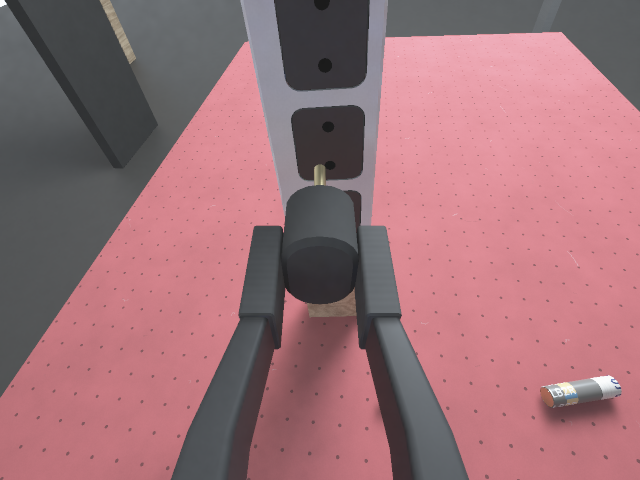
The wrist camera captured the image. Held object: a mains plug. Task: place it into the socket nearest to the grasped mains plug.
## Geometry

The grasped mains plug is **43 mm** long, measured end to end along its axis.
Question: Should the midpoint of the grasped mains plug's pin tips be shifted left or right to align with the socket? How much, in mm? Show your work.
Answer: Leading end at (319, 187), socket at (329, 147)
Gap along the axis ≈ 18.3 mm
Pushed straight in, it lands at (319, 159)
Its miss has a component of 9.4 px left
Scale that way ≈ 2.33 px/mm
Offset = 9.4 / 2.33 = 4.0 mm
=> 4.0 mm right
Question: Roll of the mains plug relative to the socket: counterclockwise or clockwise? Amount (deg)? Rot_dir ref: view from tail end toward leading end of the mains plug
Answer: 4° clockwise
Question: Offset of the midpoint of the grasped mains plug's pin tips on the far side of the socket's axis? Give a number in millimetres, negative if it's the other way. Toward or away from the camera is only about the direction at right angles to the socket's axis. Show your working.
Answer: Leading end at (319, 187), socket at (329, 147)
Gap along the axis ≈ 18.3 mm
Pushed straight in, it lands at (319, 159)
Its miss has a component of 12.4 px away from the camera
Scale that way ≈ 1.96 px/mm
Offset = 12.4 / 1.96 = 6.3 mm
=> 6.3
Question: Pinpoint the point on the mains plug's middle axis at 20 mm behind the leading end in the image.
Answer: (319, 224)
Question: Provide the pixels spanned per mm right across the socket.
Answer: 2.4
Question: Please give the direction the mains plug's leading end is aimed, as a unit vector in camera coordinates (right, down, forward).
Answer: [0.00, -0.75, 0.66]
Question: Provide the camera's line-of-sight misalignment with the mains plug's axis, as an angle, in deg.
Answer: 41
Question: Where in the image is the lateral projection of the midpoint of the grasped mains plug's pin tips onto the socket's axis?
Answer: (330, 174)
